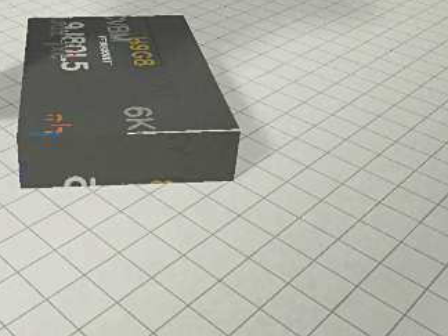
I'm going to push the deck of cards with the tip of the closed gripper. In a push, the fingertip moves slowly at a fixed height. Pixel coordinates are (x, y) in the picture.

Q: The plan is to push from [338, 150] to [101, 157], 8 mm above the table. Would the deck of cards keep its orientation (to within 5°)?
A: No
